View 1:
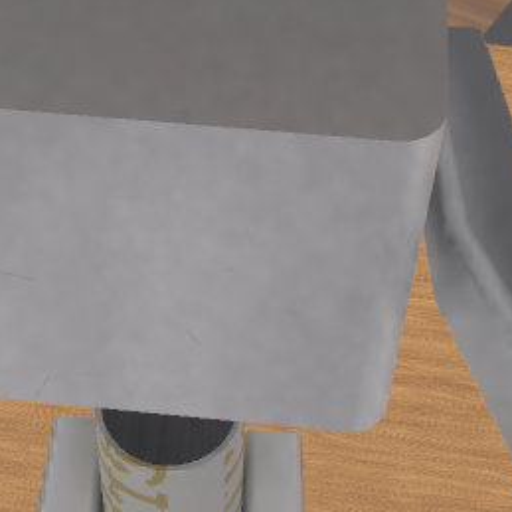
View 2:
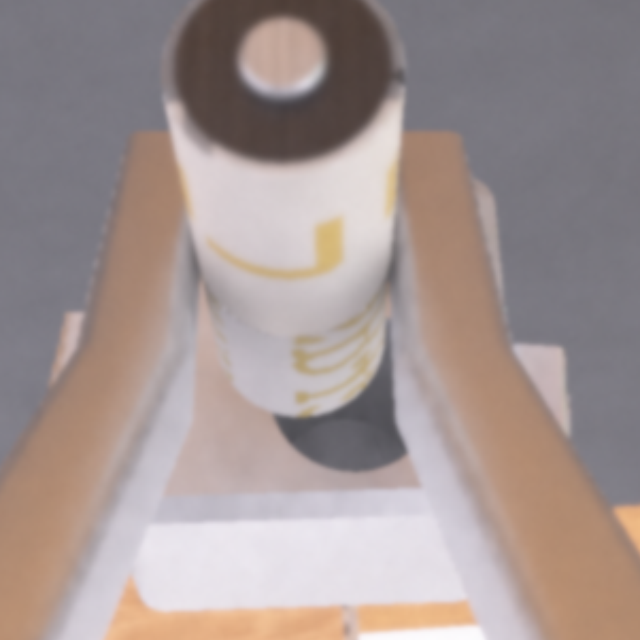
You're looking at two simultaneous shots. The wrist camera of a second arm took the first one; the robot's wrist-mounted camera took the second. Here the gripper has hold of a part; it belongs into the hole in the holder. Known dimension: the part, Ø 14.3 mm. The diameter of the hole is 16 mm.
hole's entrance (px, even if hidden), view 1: (112,296)
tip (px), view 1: (169,401)
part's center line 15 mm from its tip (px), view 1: (171,478)
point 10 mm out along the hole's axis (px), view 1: (115,354)
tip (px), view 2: (300,336)
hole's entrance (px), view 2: (353,389)
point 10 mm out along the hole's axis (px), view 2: (356,352)
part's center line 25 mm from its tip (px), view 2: (293,225)
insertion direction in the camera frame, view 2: [0.00, 0.47, 0.88]
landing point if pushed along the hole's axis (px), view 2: (300,398)
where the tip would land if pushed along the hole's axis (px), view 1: (168,308)

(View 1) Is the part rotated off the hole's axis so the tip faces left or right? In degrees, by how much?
1° left

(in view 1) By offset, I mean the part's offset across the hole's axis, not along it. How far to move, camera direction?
1.4 mm away from the camera.

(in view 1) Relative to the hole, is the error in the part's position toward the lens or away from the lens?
Toward the lens

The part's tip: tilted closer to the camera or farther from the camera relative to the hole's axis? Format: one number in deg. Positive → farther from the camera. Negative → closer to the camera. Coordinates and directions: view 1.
2

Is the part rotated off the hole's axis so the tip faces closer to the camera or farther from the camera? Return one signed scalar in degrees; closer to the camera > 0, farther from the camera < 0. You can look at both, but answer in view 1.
-2

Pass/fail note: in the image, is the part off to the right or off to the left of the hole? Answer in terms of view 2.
Off to the left

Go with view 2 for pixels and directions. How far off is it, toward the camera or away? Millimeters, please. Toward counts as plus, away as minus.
+1.1 mm

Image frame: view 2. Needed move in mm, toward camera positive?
-1.1 mm
